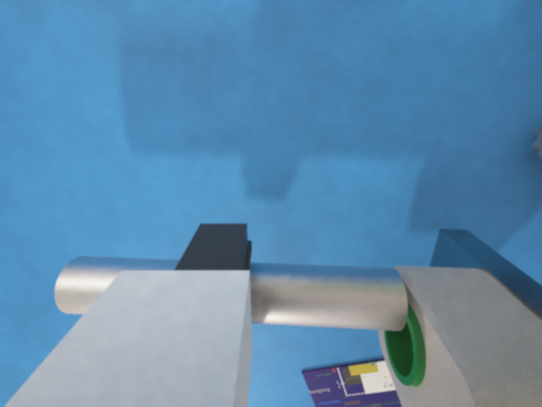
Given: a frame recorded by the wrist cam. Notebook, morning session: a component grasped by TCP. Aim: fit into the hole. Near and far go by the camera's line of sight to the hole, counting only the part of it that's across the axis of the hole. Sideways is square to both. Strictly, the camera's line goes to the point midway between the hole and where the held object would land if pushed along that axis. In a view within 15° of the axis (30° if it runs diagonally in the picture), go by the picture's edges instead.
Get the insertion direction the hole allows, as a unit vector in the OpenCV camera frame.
[1.00, 0.02, -0.06]
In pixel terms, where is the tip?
x=394, y=297
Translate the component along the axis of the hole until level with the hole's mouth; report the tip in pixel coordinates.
x=394, y=297
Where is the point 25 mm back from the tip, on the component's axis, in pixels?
x=327, y=295
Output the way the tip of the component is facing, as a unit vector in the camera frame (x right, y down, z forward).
[1.00, 0.02, -0.06]
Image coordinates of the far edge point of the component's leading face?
x=383, y=299
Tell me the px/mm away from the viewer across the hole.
1.1
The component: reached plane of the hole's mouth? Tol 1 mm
Yes
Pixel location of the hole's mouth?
x=397, y=339
